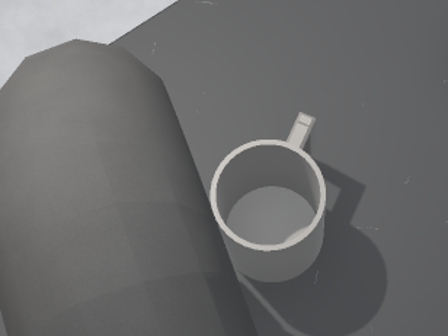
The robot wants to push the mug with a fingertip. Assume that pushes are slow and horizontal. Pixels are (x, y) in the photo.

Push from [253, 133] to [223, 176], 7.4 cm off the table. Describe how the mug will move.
It slides, and turns counterclockwise by about 30° (seen from above).
